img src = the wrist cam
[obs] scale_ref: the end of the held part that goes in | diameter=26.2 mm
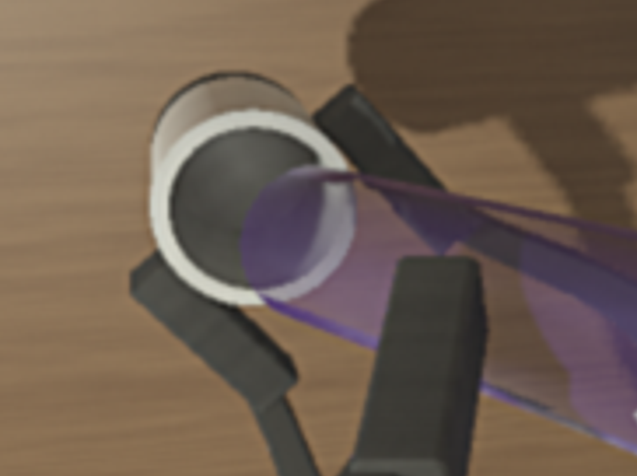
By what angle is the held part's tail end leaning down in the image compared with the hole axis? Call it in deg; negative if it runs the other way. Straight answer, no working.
-2
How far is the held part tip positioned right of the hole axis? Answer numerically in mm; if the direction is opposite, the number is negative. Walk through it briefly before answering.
Tip at (312, 242), hole at (256, 209)
Gap along the axis ≈ 13.3 mm
Pushed straight in, it lands at (304, 226)
Its miss has a component of 46.0 px right
Scale that way ≈ 5.88 px/mm
Offset = 46.0 / 5.88 = 7.8 mm
Answer: 7.8
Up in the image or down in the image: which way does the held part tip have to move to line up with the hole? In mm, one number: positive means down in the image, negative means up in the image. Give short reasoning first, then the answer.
Tip at (312, 242), hole at (256, 209)
Gap along the axis ≈ 13.3 mm
Pushed straight in, it lands at (304, 226)
Its miss has a component of 19.6 px down in the image
Scale that way ≈ 5.57 px/mm
Offset = 19.6 / 5.57 = 3.5 mm
Answer: -3.5
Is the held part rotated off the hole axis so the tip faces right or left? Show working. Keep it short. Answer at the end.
Tip at (312, 242)
50 mm back along its center line: (476, 291)
If it were straight, that would be at (349, 323)
The difference has a component of 132.0 px right
At about 7.25 px/mm, that's 132.0 / 7.25 = 18.2 mm
Its tail end leans asin(18.2 / 50) = 21° that way, so its tip points left
Answer: left
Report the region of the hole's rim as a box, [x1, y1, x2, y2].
[168, 126, 341, 290]
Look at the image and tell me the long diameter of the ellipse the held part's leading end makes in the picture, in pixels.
139 px
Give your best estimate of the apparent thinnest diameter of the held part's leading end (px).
127 px
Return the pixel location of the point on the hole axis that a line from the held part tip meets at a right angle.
(262, 225)
